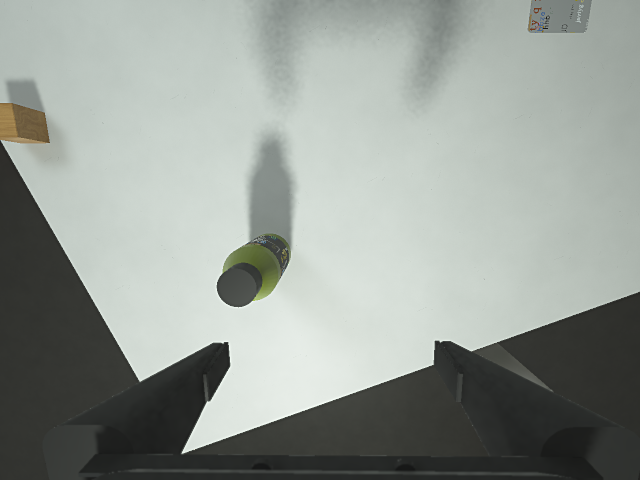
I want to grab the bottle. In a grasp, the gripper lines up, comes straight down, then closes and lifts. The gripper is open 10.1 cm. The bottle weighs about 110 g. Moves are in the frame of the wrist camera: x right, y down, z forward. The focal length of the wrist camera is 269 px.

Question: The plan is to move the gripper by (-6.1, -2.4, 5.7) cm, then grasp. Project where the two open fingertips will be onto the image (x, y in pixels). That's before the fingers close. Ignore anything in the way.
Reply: (171, 286) and (312, 284)

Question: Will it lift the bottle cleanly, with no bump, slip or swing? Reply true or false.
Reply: true

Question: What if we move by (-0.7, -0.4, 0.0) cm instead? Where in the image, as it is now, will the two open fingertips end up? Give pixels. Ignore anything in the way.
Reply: (214, 346) and (418, 344)

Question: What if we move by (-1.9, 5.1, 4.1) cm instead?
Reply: (221, 405) and (377, 406)
